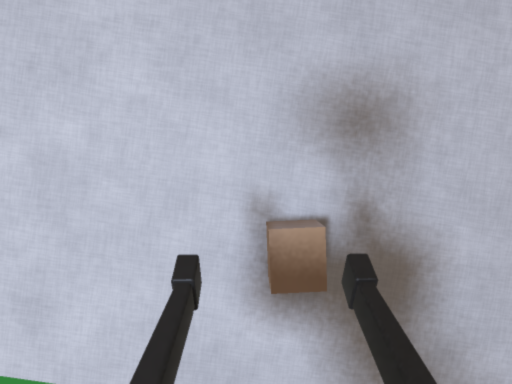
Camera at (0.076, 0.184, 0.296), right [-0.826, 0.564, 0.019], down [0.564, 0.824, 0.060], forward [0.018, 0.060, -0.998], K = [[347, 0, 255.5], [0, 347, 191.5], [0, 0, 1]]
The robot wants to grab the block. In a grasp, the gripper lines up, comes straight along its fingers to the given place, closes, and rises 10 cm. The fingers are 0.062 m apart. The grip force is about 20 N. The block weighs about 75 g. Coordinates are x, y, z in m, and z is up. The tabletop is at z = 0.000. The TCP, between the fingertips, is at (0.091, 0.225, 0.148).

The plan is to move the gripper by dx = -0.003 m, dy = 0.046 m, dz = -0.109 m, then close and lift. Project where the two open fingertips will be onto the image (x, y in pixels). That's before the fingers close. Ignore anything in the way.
(258, 275) and (340, 274)

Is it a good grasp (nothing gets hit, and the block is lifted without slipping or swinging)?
Yes

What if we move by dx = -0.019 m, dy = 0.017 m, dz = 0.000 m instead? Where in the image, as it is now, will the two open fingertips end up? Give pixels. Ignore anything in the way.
(258, 277) and (400, 276)
